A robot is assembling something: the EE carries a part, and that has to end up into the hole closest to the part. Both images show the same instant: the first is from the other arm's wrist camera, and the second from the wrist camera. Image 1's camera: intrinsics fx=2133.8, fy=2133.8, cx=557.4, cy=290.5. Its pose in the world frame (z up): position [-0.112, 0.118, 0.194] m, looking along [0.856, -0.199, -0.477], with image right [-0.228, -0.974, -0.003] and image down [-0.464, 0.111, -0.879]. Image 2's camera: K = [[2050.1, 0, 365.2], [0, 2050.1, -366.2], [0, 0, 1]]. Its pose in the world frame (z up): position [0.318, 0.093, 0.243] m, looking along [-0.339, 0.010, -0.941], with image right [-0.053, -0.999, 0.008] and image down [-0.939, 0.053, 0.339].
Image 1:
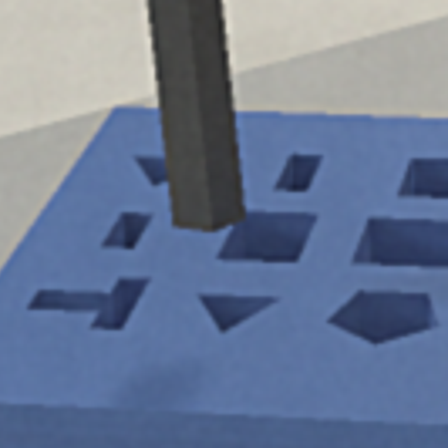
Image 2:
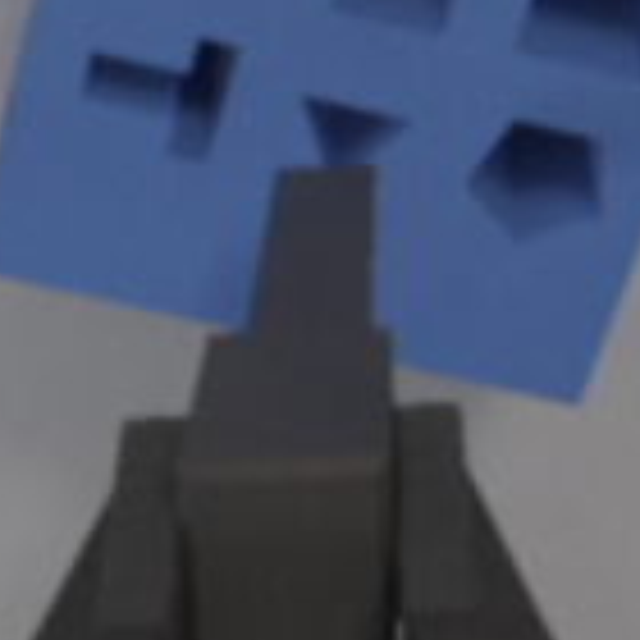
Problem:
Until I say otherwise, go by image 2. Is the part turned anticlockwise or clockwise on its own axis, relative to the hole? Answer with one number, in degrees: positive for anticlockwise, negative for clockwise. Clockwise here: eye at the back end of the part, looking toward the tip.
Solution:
18.4

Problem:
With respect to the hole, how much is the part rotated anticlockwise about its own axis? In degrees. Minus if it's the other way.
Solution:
18.4

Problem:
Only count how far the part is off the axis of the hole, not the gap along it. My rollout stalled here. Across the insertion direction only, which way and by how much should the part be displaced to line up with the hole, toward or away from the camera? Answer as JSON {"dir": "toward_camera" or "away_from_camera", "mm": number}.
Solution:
{"dir": "away_from_camera", "mm": 1.4}

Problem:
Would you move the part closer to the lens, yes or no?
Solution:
No

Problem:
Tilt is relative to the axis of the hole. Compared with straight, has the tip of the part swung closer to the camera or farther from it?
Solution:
farther

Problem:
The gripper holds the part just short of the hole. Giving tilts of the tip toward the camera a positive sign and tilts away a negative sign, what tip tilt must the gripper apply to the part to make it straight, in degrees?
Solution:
+17.6°

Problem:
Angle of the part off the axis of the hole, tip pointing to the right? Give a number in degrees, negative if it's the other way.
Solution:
1.5

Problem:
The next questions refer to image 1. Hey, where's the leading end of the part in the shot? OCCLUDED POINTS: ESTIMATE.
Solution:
(210, 226)

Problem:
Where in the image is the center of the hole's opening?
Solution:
(234, 308)

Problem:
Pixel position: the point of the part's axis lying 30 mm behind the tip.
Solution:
(188, 28)

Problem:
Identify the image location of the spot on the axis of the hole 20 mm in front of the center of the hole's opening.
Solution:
(224, 191)

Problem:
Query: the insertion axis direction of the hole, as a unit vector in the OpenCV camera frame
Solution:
[0.00, 0.88, 0.48]

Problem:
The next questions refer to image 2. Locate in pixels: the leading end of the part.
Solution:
(327, 194)

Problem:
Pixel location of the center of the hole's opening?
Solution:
(349, 136)

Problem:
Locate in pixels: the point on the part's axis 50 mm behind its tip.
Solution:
(308, 372)

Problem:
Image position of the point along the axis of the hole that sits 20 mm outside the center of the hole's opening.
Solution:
(349, 240)

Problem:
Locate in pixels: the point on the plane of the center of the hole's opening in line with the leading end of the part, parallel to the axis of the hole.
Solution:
(328, 125)

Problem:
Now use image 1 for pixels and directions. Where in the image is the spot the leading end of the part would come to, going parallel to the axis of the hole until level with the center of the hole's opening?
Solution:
(218, 305)

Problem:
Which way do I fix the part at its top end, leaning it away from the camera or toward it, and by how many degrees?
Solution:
Toward the camera, 17.6°

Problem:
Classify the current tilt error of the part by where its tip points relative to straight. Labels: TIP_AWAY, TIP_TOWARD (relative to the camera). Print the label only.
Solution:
TIP_TOWARD

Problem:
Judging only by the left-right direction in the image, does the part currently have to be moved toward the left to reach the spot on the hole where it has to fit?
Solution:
No

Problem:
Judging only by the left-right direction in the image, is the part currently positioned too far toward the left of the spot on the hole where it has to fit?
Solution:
Yes
